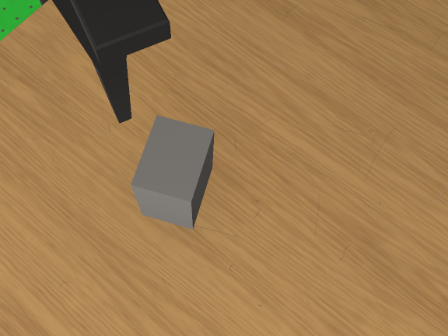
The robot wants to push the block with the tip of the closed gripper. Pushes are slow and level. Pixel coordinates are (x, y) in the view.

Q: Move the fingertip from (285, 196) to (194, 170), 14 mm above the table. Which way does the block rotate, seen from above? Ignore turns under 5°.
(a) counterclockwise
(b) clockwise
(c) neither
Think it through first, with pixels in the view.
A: In the view, it goes mostly left.
The center of mass is at (175, 175). Projected to the push's height, it's at (176, 181).
The push's line passes above the center of mass.
Pushing left, above the center of mass, turns it counterclockwise.
Answer: a
